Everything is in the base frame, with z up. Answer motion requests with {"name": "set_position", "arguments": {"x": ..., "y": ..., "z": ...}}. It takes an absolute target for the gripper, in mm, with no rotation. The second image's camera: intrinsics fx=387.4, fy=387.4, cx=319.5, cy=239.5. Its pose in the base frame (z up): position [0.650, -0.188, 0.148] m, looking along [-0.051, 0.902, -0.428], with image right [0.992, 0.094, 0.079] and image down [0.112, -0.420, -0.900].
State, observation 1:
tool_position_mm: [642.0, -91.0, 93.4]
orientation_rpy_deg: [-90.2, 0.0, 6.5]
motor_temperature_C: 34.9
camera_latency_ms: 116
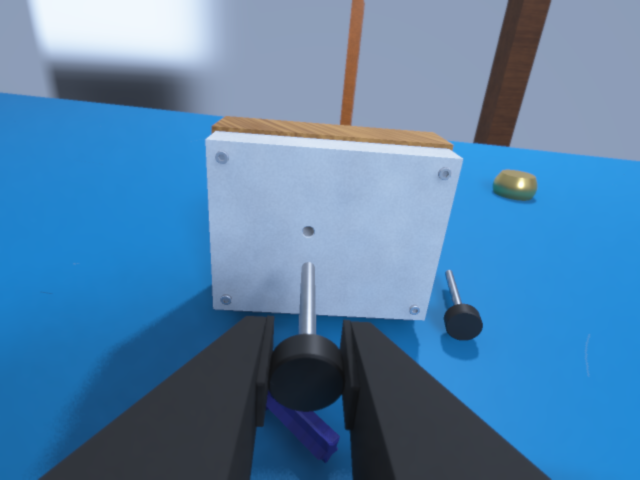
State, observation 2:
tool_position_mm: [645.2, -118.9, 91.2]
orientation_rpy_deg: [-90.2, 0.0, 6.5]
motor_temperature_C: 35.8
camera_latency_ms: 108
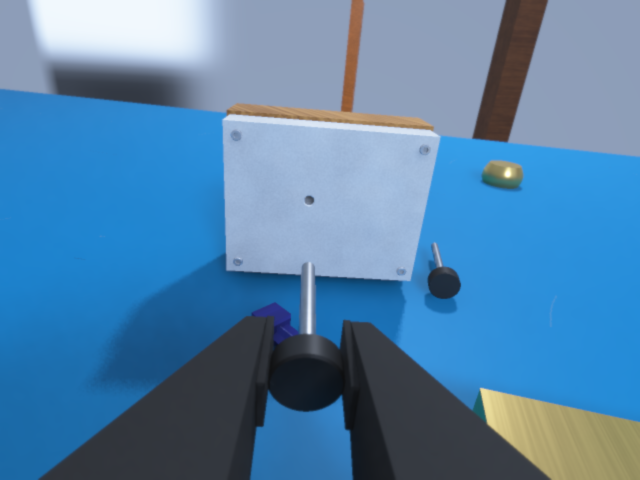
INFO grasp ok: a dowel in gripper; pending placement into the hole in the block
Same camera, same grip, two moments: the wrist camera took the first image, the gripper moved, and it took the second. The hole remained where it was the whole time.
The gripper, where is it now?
[645.2, -118.9, 91.2]

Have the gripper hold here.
{"name": "set_position", "arguments": {"x": 645.2, "y": -118.9, "z": 91.2}}

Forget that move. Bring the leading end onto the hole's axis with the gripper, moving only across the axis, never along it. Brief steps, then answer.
Now at [645.2, -118.9, 91.2]
Move by [0.0, 0.0, -0.1]
x: 645.2 + 0.0 = 645.2
y: -118.9 + 0.0 = -118.9
z: 91.2 - 0.1 = 91.1
So: {"name": "set_position", "arguments": {"x": 645.2, "y": -118.9, "z": 91.1}}
